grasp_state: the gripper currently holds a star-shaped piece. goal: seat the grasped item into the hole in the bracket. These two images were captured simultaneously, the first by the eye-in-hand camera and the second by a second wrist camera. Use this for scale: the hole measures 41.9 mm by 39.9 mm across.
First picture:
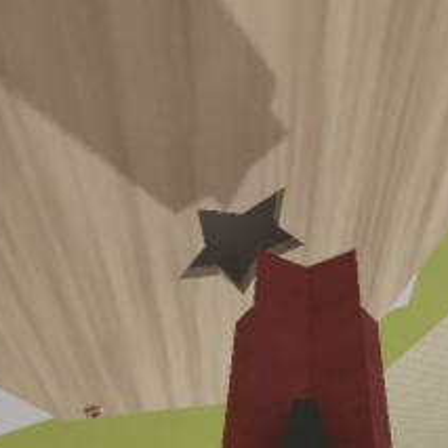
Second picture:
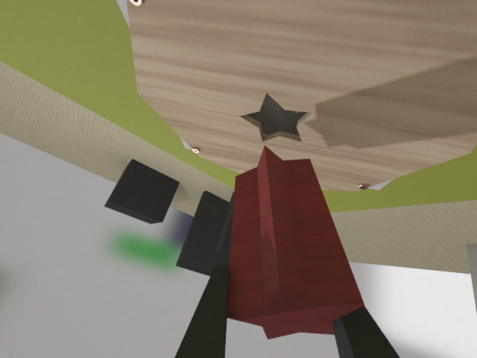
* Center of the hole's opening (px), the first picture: [242, 245]
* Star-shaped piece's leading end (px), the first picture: [306, 303]
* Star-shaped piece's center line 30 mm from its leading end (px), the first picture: [306, 379]
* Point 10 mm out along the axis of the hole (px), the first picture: [255, 269]
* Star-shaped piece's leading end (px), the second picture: [273, 176]
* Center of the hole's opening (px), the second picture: [275, 122]
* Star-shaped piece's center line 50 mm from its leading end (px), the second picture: [285, 261]
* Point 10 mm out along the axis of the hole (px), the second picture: [272, 136]
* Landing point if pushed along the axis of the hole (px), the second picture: [284, 131]
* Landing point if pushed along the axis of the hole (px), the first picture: [262, 224]
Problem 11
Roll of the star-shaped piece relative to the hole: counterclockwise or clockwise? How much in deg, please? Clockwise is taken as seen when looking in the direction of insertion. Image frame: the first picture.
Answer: Counterclockwise, 2°
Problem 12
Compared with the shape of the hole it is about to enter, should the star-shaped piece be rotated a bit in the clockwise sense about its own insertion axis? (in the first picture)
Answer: Yes
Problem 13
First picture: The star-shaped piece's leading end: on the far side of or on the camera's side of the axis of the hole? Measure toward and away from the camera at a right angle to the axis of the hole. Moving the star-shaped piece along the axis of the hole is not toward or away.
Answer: Camera's side
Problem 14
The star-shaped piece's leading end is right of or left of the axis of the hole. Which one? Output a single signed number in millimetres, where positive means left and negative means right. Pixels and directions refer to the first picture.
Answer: -8.2
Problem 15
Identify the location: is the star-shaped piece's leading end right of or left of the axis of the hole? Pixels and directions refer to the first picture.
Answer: Right
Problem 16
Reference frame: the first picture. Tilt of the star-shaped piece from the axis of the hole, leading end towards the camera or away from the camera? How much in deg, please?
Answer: Away, 23°
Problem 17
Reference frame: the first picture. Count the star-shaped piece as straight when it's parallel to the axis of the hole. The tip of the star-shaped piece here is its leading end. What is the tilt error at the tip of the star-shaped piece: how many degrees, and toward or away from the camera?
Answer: 23° away from the camera
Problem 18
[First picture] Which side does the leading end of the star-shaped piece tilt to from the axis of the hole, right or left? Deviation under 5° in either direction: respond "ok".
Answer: Right
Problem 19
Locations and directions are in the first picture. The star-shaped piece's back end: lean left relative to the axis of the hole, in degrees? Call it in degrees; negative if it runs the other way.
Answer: 18
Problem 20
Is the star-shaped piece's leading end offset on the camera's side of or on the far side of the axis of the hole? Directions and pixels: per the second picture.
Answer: Far side
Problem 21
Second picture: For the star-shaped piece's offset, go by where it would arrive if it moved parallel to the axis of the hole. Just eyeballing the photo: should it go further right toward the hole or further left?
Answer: It should go further left.
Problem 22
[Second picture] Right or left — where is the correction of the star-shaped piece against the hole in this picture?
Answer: Left
